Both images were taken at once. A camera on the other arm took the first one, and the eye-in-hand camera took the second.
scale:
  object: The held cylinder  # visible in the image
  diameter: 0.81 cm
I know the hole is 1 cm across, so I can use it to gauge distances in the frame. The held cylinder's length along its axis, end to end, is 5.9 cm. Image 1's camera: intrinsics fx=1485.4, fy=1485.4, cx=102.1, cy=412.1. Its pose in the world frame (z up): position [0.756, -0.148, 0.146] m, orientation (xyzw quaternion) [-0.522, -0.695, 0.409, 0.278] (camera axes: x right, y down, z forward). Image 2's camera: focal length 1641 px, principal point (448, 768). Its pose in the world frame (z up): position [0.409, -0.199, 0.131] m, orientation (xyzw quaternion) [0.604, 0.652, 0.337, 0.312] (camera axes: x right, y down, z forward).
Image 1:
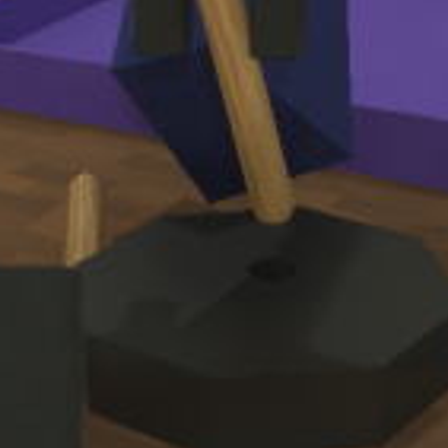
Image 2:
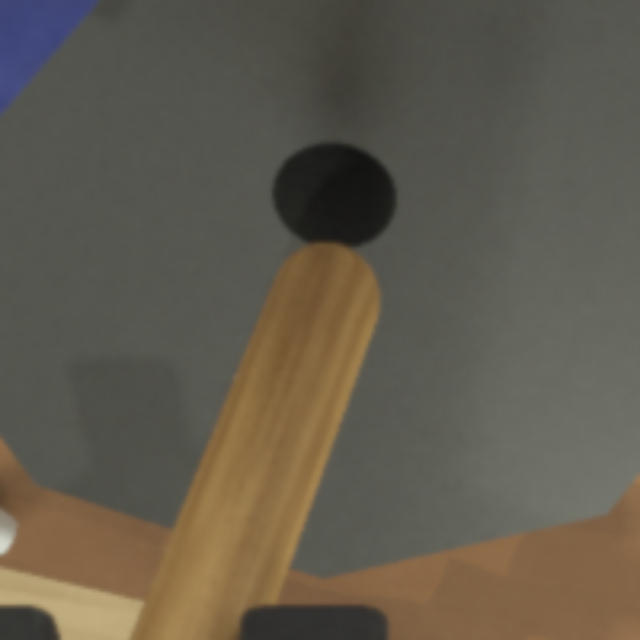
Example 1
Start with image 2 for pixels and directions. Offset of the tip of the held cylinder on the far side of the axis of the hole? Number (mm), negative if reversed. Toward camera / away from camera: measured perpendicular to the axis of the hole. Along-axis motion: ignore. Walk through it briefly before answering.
Image 2: tip at (340, 262), hole at (334, 197)
Image 1: tip at (277, 222), hole at (271, 269)
Let g be the gap along the axis, d the offset away from image 2's camera, and s the offset to the right in image 2
s ≈ 0.7 mm
In image 2 it looks 4.6 mm out along the axis: 0.58 g + 0.81 d = 4.6
In image 1 it looks 9.3 mm out along the axis: 0.9 g - 0.42 d - 0.1 s = 9.3
Solving: g = 9.8 mm, d = -1.3 mm
Final answer: -1.3
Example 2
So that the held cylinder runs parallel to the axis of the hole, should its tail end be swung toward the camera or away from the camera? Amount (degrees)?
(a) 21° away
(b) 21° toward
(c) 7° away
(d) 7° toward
d
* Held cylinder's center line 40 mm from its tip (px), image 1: (228, 31)
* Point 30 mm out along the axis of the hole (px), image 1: (274, 125)
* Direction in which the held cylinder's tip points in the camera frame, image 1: [0.29, 0.80, 0.52]
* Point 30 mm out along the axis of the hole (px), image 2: (317, 462)
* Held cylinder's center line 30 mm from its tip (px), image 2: (222, 572)
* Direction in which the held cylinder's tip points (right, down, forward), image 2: [0.23, -0.84, 0.48]
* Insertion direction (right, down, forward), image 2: [0.00, -0.82, 0.58]
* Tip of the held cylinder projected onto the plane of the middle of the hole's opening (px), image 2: (344, 184)
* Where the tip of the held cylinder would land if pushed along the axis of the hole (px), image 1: (276, 267)
